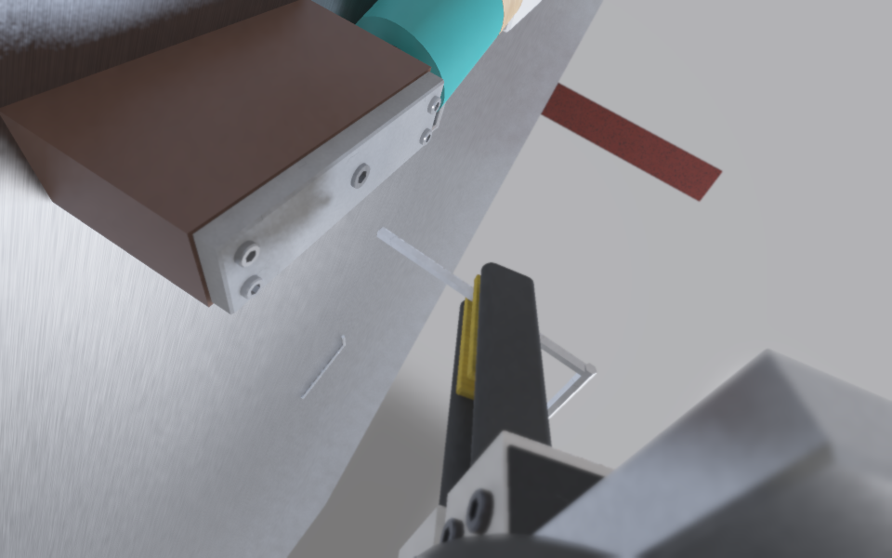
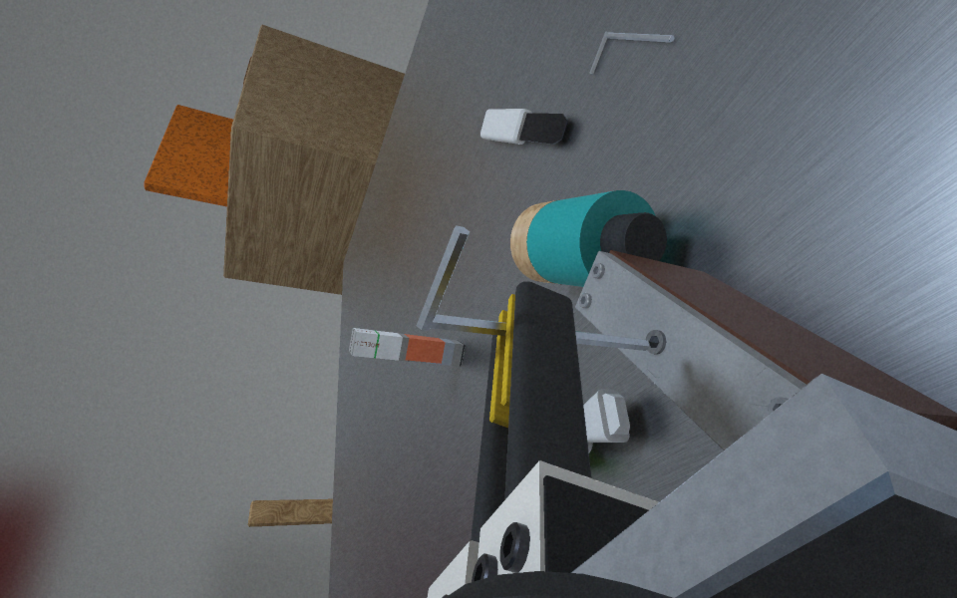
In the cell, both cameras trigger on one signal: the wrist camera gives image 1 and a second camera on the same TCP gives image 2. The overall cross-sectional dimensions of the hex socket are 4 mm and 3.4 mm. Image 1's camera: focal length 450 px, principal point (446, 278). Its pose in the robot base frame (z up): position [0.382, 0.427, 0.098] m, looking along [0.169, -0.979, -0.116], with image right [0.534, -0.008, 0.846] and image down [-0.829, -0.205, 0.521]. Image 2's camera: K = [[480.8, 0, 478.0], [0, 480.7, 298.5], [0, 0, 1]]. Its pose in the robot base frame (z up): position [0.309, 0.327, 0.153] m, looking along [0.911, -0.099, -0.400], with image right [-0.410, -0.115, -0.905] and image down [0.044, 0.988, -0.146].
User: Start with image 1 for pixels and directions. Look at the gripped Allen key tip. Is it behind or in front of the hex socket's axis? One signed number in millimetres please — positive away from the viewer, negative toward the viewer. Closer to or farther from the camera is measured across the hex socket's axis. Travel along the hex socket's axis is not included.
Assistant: -4

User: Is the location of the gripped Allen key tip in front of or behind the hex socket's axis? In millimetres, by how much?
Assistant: 4 mm in front

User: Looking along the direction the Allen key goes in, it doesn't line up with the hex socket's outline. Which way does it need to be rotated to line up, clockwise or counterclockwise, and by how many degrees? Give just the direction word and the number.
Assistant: counterclockwise 11

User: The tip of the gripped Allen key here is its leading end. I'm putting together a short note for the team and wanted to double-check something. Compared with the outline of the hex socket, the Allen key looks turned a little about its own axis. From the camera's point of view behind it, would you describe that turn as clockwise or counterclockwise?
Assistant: Clockwise

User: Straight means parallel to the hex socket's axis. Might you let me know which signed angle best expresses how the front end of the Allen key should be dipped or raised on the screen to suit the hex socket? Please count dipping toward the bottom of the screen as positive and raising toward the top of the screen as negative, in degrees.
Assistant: +2°

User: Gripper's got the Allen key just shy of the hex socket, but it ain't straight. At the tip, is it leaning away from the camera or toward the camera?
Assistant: Away

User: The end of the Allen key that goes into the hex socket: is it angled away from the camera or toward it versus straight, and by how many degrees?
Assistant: Away from the camera, 2°
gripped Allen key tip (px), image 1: (379, 231)
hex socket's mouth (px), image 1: (362, 177)
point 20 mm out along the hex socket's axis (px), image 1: (428, 216)
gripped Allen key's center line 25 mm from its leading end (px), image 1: (464, 288)
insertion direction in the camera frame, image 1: [-0.85, -0.52, 0.12]
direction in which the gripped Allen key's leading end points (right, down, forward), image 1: [-0.82, -0.56, 0.15]
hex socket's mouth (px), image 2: (653, 341)
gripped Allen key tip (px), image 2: (645, 345)
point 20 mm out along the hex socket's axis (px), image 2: (596, 333)
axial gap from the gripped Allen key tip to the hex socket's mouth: 12 mm
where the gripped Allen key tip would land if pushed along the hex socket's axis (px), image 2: (681, 350)
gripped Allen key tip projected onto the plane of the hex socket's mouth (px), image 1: (338, 205)
